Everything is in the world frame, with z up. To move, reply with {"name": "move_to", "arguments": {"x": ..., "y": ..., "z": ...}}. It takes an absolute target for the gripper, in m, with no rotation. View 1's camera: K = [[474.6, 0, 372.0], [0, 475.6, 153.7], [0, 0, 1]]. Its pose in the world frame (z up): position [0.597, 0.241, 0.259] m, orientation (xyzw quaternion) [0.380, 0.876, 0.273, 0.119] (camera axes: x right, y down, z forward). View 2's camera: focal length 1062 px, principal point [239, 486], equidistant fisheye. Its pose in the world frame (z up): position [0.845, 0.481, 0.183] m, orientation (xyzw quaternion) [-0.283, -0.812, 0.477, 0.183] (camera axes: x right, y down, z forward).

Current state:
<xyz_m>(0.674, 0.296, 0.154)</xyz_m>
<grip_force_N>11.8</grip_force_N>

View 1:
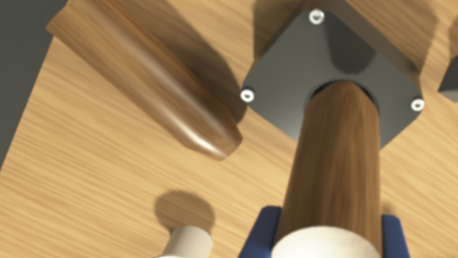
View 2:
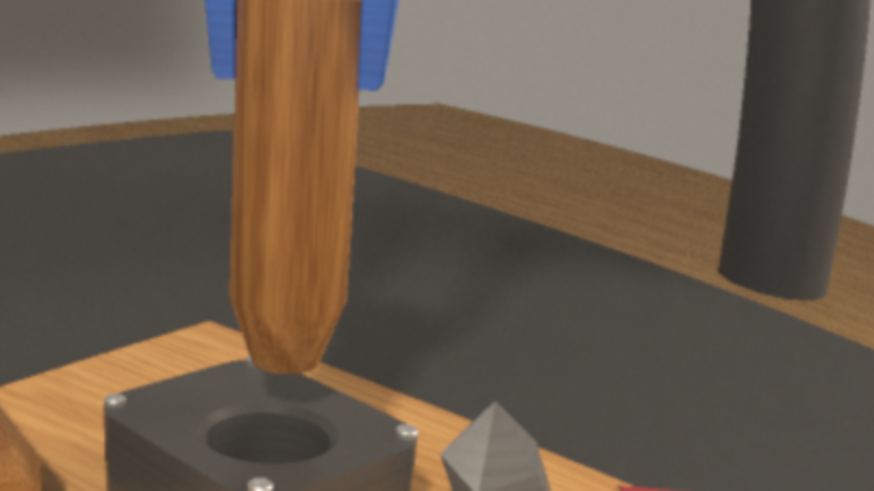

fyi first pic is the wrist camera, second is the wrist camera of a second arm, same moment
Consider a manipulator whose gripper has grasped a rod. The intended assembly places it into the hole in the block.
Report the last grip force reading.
11.8 N
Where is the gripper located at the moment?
(0.674, 0.296, 0.154)
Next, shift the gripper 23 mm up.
{"name": "move_to", "arguments": {"x": 0.674, "y": 0.296, "z": 0.177}}
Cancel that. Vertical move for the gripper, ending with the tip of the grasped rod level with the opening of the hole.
{"name": "move_to", "arguments": {"x": 0.674, "y": 0.296, "z": 0.140}}
